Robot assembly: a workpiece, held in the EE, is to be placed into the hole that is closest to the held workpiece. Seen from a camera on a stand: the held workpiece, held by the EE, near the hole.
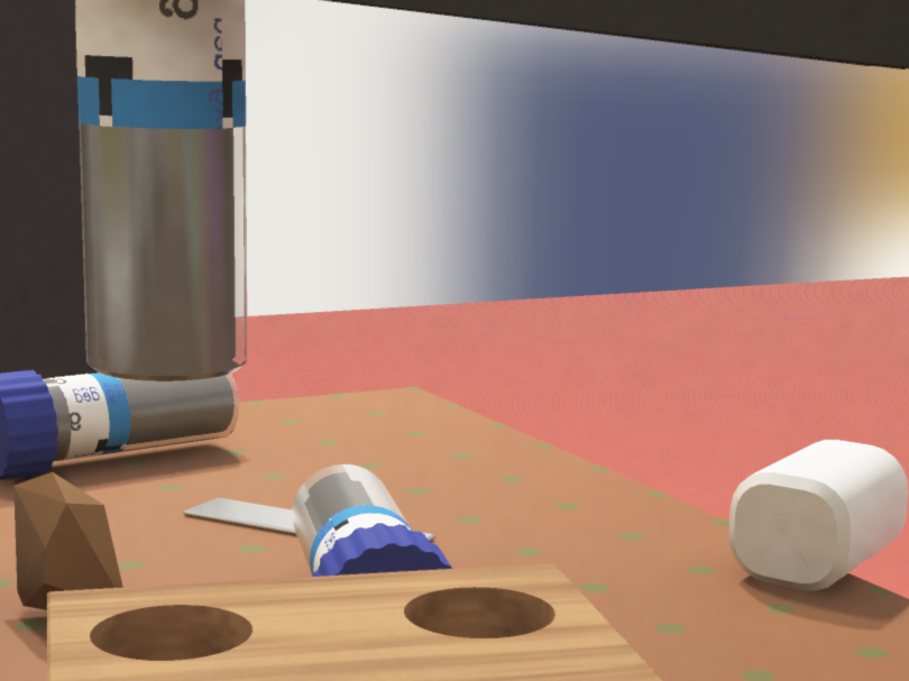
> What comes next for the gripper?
It's lined up and straight, so push it straight in.
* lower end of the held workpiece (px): (168, 366)
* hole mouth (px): (172, 631)
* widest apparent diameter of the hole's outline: 163 px
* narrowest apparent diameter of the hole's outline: 55 px
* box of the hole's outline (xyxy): [90, 604, 252, 660]
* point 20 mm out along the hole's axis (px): (169, 506)
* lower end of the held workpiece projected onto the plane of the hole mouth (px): (173, 630)
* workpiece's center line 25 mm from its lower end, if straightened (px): (164, 196)
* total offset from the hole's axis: 0.3 mm
